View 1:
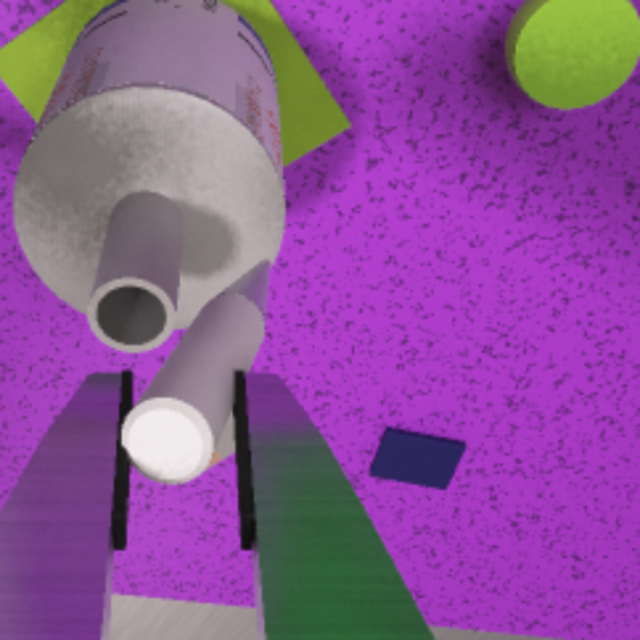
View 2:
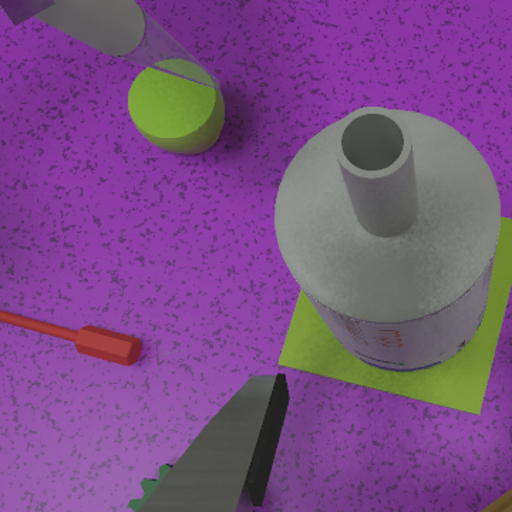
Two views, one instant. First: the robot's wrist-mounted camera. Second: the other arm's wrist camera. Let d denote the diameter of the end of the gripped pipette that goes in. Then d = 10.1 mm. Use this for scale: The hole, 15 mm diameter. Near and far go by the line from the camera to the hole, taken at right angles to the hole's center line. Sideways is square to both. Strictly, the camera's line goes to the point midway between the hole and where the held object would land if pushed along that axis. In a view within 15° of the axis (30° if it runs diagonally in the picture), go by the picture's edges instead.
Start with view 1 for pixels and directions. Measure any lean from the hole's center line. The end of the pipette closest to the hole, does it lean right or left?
It leans right.
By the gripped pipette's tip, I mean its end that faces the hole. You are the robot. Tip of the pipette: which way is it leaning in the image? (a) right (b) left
a
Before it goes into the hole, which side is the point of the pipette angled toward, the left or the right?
It's angled toward the right.
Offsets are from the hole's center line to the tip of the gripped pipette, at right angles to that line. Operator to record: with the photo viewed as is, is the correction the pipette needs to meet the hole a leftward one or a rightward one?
Leftward
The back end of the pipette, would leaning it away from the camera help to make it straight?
Yes
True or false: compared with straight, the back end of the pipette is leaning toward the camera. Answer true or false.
true
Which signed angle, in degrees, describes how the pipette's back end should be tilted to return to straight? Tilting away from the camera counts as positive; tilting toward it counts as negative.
+15°
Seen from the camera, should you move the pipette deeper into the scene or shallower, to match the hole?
Deeper
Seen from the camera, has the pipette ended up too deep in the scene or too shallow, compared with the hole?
Too shallow
